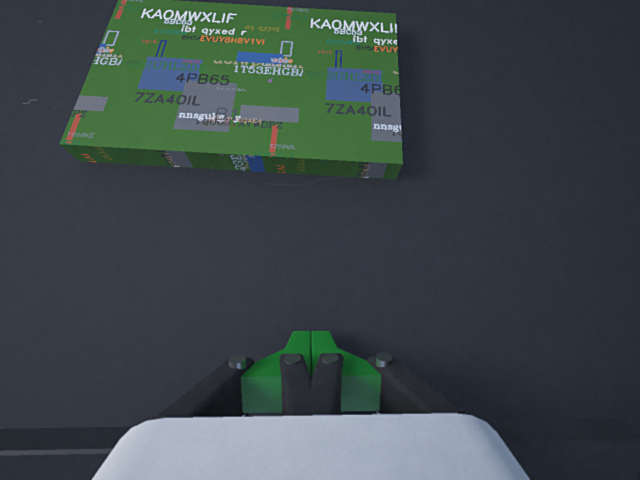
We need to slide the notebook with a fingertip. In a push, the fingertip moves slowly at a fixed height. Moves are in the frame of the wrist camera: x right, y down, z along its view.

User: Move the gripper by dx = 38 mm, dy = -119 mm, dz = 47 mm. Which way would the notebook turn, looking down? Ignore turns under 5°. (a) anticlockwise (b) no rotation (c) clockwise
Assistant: a
